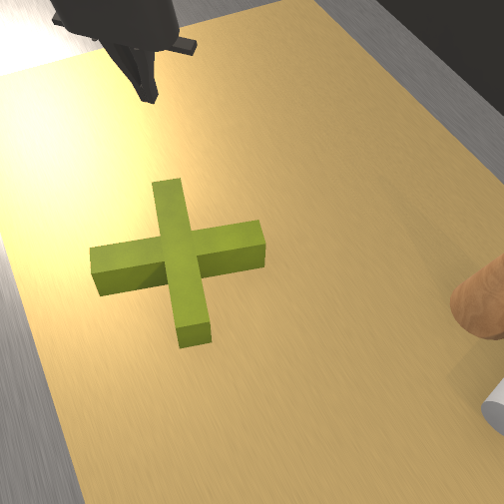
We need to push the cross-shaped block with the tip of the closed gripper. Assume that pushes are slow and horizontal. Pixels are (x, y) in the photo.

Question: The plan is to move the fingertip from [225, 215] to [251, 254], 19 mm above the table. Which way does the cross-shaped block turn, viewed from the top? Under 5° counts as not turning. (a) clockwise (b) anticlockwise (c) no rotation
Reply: a
